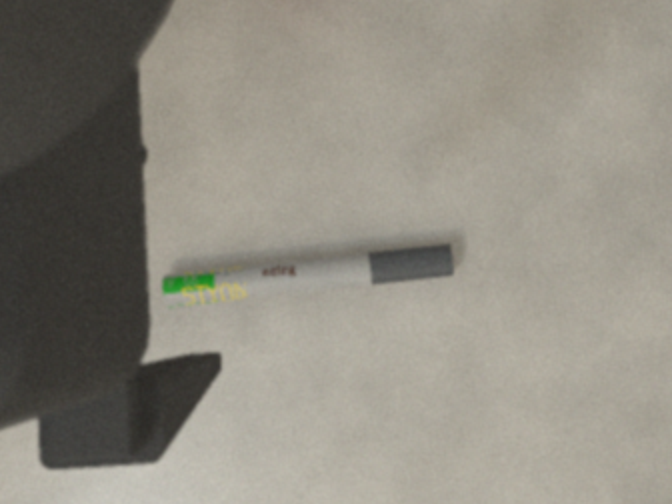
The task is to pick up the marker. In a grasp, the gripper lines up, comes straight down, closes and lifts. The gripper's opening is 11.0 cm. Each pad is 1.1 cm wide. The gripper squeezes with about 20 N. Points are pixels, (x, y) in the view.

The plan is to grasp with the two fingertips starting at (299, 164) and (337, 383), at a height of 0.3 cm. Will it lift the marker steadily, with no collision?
Yes
